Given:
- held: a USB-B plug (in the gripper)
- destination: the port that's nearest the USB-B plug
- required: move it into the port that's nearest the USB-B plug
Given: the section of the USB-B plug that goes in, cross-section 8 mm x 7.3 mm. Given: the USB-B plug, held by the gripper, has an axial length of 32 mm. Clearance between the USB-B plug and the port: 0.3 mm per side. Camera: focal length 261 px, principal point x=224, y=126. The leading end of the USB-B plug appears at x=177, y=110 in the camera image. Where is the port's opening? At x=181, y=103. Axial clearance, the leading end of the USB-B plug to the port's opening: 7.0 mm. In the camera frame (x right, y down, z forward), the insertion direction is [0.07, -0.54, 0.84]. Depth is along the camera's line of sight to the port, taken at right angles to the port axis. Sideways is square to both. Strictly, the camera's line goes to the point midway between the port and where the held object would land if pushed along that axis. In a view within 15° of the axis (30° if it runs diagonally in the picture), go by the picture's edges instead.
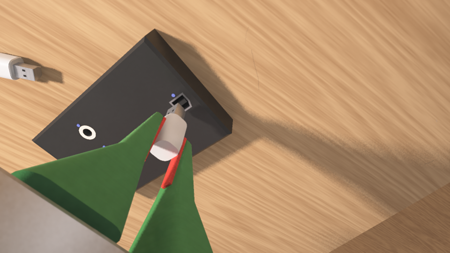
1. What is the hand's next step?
Tilt the USB-B plug's tail end 4 deg left and 6 deg toward the camera, pivoting on its tip. Shift the USB-B plug 1 mm toward the camera. Then guide it straight in.

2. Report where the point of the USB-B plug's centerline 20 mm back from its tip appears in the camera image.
x=169, y=133

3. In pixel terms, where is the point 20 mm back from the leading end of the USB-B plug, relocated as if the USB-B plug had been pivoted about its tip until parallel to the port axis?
x=168, y=129

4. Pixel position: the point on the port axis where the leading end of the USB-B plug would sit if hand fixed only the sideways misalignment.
x=178, y=109

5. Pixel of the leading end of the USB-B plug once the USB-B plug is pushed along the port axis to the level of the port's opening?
x=180, y=104

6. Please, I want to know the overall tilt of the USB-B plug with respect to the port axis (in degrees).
7
